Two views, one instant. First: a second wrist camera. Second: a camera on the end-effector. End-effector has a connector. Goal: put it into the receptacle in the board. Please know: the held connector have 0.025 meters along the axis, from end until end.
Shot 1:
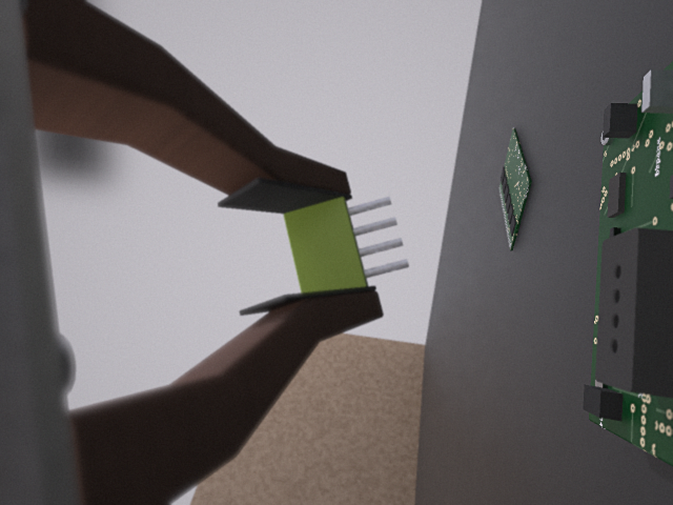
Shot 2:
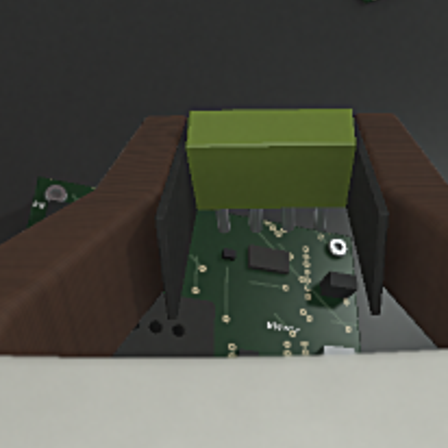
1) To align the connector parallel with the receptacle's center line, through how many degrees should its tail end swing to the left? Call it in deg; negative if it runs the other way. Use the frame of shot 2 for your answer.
-21
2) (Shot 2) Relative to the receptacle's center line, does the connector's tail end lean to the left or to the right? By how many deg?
21° left
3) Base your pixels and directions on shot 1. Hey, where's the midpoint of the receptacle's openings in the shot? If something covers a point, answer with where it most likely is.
(615, 308)
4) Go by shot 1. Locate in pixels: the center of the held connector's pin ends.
(399, 231)
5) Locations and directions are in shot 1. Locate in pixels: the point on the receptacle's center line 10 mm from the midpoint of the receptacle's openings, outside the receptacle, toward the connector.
(562, 302)
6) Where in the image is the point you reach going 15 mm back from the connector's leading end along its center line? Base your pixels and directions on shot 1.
(336, 248)
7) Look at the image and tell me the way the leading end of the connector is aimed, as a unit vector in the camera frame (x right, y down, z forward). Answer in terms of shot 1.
[0.96, -0.26, -0.13]
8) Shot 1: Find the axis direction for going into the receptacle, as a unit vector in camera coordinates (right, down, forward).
[0.97, 0.10, -0.20]
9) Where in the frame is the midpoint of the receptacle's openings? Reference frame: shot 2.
(144, 325)
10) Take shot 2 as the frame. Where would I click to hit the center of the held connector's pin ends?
(272, 227)
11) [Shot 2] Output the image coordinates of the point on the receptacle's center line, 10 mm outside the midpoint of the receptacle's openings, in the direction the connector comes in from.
(153, 306)
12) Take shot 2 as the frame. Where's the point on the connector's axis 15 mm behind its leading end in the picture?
(271, 172)
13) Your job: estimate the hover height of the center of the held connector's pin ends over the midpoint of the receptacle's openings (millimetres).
45
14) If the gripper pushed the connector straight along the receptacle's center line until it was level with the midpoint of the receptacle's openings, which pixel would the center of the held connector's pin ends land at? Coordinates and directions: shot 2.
(198, 331)
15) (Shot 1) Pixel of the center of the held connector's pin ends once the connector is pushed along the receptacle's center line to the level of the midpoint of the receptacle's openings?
(617, 251)
